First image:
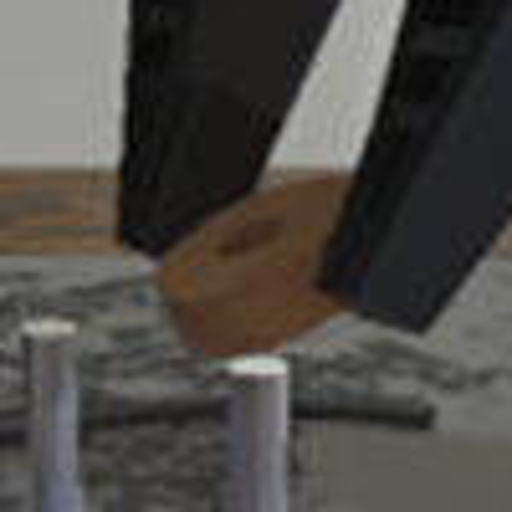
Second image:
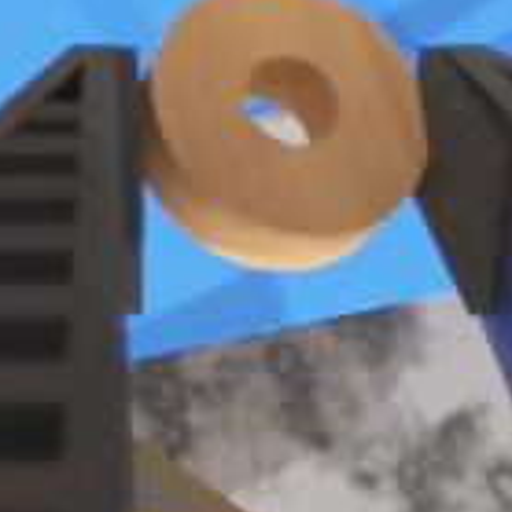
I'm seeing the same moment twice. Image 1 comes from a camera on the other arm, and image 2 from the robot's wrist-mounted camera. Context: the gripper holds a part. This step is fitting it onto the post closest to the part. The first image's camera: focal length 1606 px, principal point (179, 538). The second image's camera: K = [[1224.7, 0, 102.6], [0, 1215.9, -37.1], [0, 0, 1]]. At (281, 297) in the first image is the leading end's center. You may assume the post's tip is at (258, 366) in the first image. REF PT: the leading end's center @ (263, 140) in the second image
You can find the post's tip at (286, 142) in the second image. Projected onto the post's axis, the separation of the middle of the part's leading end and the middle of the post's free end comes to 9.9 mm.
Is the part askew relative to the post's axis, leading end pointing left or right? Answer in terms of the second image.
Left
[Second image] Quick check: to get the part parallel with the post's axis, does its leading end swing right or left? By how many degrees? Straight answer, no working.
12° right
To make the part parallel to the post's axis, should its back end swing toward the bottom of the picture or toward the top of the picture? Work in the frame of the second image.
Down
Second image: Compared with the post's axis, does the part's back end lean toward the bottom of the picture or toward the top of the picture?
Up
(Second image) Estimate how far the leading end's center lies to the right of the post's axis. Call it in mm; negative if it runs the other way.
-3.8
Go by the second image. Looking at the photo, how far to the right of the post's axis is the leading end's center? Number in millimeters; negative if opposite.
-3.8
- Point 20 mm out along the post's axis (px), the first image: (261, 213)
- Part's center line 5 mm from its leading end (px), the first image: (265, 264)
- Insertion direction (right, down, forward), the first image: [0.00, 0.92, 0.38]
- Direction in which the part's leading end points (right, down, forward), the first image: [0.44, 0.77, 0.47]
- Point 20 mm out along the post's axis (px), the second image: (317, 137)
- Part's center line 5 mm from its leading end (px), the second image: (279, 118)
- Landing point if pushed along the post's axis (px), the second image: (251, 142)
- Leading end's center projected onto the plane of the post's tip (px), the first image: (280, 372)
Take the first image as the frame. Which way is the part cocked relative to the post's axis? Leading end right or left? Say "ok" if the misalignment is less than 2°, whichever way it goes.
Right
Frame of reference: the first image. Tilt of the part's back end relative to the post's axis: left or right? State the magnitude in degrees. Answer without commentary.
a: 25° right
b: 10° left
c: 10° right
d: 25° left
d
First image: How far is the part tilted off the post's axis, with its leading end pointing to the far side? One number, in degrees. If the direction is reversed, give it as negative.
11
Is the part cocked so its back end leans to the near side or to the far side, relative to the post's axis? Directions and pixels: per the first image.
Near side
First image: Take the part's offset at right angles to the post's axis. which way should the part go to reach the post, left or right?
left
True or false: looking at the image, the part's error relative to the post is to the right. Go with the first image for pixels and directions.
True
